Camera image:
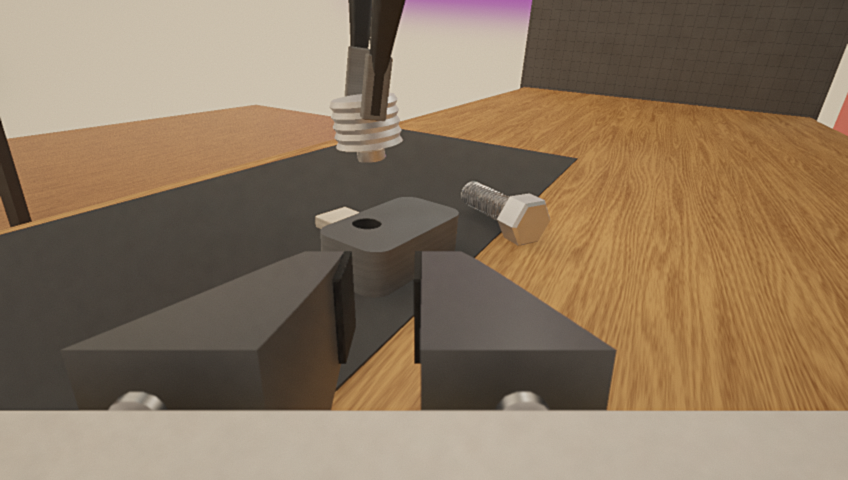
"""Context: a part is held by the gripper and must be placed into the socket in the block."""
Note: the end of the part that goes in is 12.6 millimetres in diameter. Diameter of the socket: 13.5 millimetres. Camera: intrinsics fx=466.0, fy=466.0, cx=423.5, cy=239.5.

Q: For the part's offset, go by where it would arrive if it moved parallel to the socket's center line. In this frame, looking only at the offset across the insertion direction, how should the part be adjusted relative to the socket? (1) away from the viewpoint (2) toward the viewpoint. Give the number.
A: 2
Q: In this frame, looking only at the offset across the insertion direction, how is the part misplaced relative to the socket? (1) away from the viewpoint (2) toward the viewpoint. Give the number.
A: 1
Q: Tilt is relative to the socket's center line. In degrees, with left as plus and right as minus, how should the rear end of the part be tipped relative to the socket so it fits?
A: -9°
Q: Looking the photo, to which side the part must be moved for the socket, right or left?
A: Left
